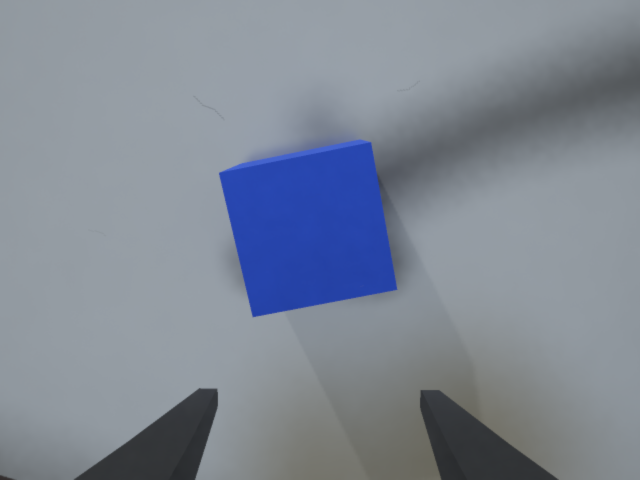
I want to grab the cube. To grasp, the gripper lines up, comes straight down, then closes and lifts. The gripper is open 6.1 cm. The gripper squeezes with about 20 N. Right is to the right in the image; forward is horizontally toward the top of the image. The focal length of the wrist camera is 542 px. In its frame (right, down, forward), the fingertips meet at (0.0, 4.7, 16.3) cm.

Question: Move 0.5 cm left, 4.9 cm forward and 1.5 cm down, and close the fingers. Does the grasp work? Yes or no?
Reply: Yes
